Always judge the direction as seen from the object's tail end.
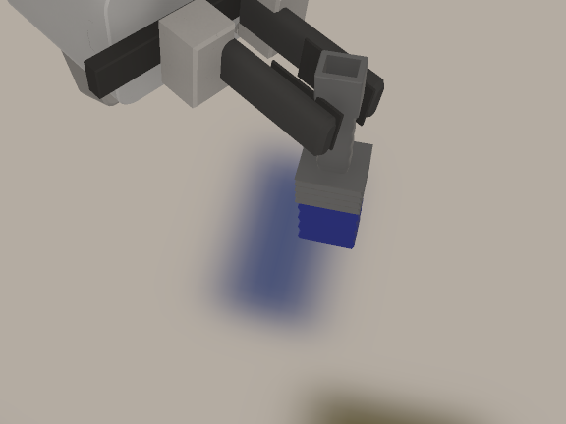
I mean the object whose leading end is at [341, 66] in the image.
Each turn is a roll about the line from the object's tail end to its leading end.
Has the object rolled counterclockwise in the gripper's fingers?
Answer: No
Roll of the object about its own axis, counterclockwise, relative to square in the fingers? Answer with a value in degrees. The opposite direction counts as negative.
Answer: -29
